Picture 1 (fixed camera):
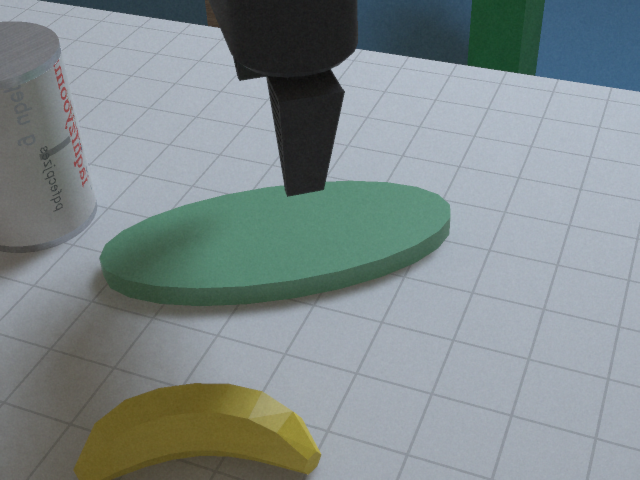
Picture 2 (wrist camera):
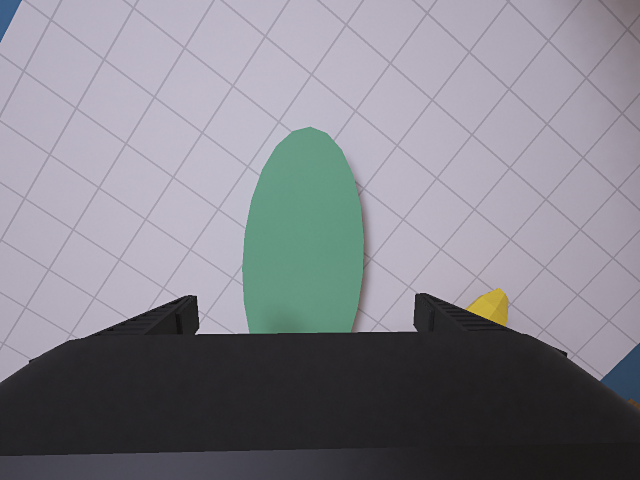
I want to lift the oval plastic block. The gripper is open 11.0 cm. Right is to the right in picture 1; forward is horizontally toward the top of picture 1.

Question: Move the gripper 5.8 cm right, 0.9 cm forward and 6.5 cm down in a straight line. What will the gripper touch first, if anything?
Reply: Nothing
